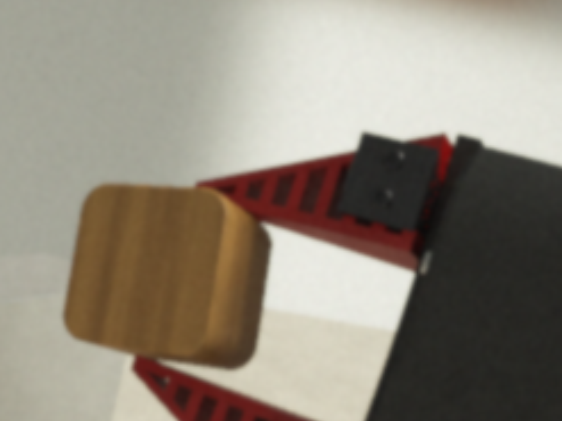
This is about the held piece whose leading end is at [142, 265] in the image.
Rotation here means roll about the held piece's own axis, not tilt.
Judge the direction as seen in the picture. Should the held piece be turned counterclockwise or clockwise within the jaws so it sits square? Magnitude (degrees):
11° clockwise
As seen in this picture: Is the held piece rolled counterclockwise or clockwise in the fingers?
Counterclockwise
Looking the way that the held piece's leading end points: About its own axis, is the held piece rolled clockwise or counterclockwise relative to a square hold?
Clockwise
